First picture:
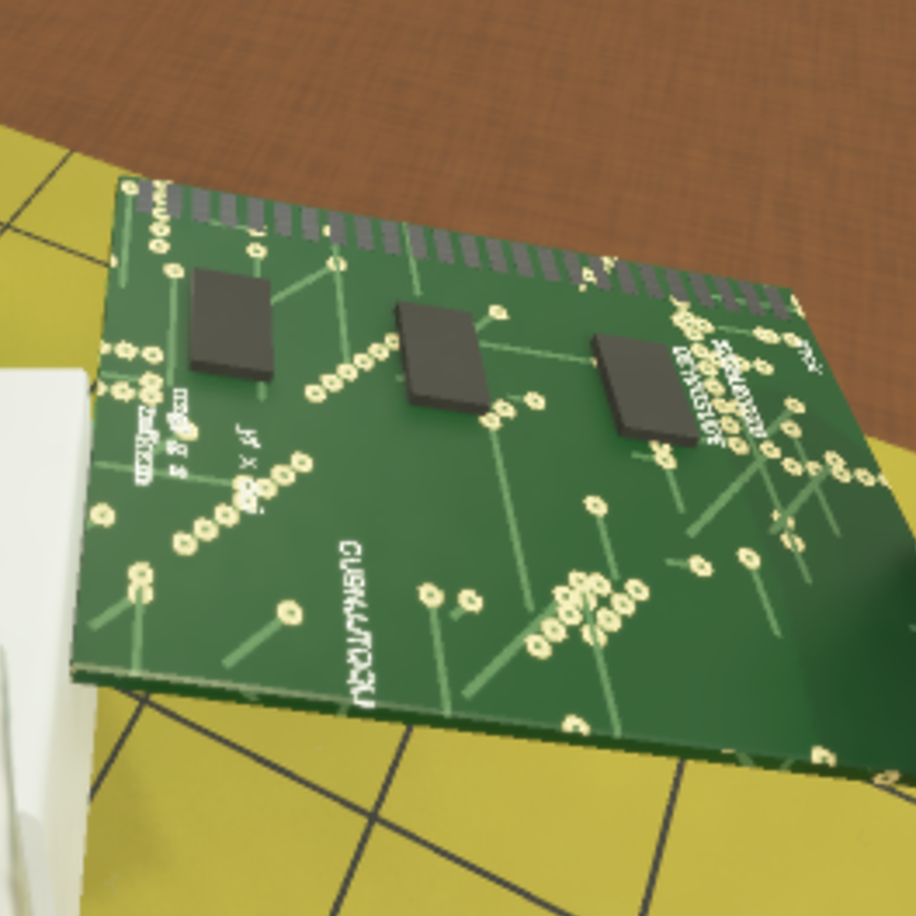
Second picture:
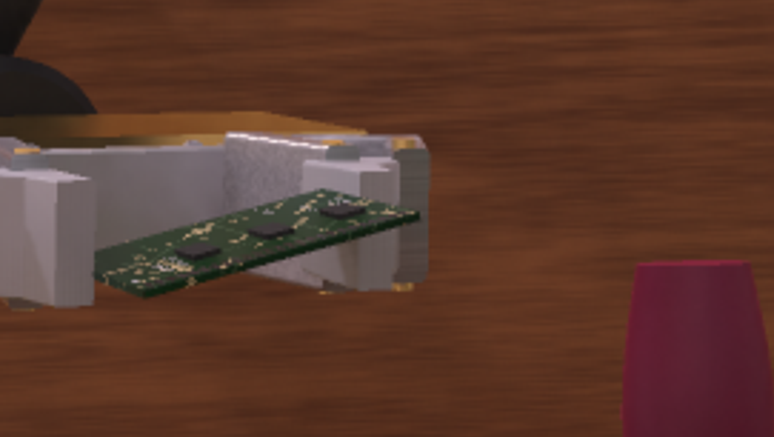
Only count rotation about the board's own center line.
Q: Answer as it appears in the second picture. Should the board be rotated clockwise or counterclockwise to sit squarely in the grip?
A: clockwise

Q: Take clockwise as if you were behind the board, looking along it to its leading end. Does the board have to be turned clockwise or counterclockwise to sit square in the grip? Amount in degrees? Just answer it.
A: 12.2 degrees counterclockwise

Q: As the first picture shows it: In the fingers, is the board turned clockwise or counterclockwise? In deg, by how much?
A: 12.2 degrees clockwise
